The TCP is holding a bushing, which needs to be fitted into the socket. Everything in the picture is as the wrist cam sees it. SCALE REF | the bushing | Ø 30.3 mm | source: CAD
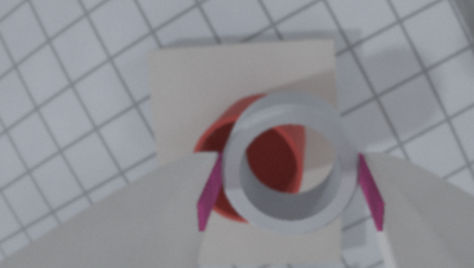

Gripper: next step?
Swing the bushing's tail end 4° to the left, pivoting on its leading end. Move the bushing 10 mm to the left and 16 mm further from the camera. Then push it straight in.
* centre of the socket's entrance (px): (246, 170)
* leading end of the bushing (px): (290, 151)
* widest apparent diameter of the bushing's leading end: 122 px
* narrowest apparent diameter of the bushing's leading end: 116 px
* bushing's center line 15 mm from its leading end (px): (290, 172)
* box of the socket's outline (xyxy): [196, 120, 297, 218]
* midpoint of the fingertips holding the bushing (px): (290, 164)
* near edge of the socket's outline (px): (262, 123)
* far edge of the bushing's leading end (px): (271, 205)
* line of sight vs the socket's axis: 19°
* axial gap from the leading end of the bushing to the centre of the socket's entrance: 22 mm
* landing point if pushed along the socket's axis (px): (294, 131)
